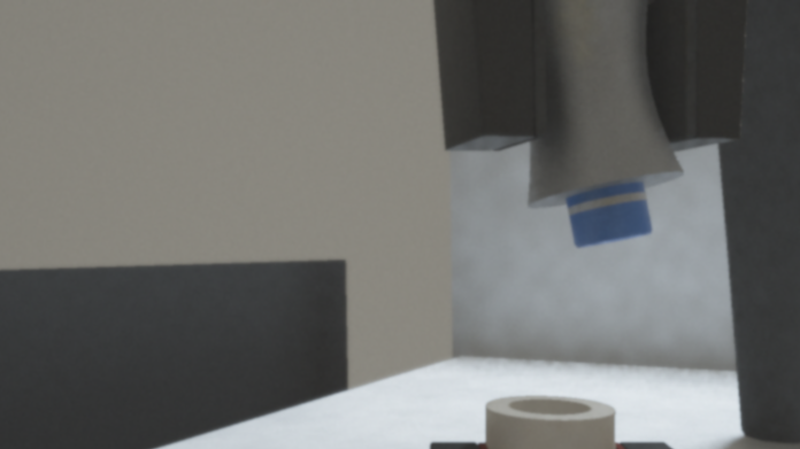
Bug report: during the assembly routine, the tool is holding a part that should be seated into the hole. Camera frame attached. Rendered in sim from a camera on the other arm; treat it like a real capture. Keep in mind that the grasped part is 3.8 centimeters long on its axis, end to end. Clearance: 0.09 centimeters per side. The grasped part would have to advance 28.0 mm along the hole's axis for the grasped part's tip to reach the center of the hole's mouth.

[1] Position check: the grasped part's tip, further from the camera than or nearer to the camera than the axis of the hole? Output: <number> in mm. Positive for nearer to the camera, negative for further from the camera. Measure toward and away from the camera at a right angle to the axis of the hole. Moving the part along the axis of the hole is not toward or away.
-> +4

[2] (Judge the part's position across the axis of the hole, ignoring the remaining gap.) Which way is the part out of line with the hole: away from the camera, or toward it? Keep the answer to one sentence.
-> It is out of line toward the camera.

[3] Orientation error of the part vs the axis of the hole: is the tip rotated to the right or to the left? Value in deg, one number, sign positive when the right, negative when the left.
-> +11.1

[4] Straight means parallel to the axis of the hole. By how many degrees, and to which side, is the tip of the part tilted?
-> 11.1° to the right

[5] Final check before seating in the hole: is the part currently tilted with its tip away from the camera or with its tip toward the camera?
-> It is tilted with its tip 1.6° toward the camera.

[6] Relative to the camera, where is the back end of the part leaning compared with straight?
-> Away from the camera

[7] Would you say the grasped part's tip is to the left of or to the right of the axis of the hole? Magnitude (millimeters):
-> right, 10 mm

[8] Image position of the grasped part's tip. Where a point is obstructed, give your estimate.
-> (613, 240)

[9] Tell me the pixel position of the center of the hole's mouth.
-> (549, 406)

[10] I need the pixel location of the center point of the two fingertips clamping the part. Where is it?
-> (589, 144)

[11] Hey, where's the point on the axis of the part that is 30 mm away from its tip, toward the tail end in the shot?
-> (578, 58)

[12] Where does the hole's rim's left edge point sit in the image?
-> (508, 404)

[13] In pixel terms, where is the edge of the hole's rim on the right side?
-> (591, 408)

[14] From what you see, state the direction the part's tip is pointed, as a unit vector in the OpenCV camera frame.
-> [0.18, 0.98, -0.03]

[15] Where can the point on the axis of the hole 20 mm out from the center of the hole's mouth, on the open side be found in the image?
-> (550, 288)

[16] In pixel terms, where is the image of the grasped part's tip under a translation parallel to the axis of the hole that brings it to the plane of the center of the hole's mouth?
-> (611, 414)
